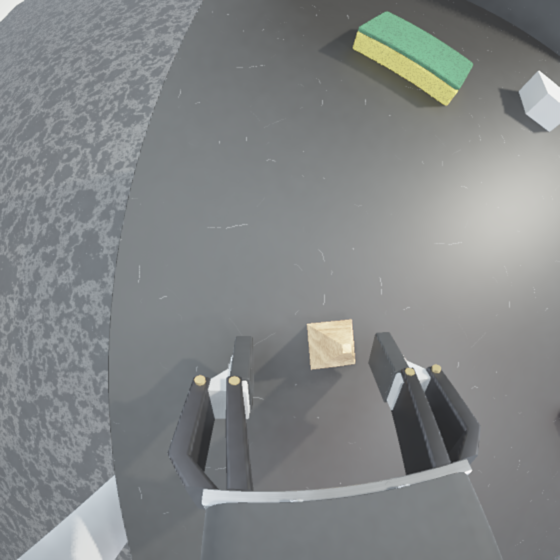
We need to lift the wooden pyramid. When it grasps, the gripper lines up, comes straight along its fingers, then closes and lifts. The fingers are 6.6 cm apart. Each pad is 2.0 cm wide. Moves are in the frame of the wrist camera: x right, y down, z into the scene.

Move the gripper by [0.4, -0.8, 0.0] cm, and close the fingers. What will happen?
It's held firmly, and lifts cleanly.
